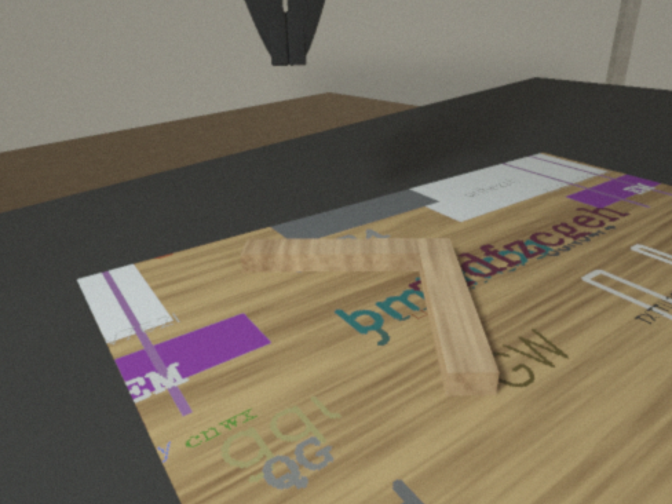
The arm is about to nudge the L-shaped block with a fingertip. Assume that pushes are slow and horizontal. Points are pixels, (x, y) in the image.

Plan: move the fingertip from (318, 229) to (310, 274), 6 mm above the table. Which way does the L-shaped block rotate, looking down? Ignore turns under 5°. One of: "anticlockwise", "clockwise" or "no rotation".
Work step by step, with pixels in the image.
In the image, it goes mostly down.
The center of mass is at (390, 277).
The push's line passes left of the center of mass.
Pushing down, left of the center of mass, turns it counterclockwise.
Answer: anticlockwise
